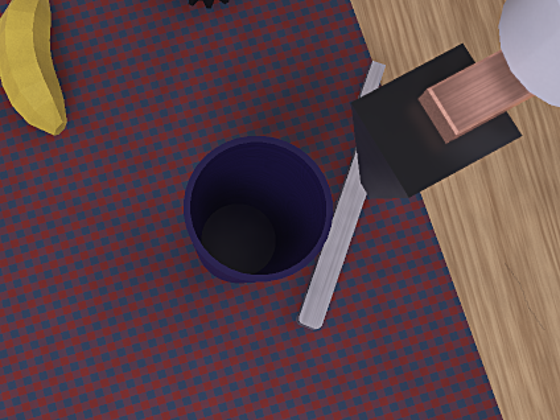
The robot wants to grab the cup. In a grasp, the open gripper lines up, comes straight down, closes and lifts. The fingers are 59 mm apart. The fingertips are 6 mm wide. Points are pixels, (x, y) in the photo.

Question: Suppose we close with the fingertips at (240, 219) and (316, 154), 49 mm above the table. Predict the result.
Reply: It's held firmly, and lifts cleanly.
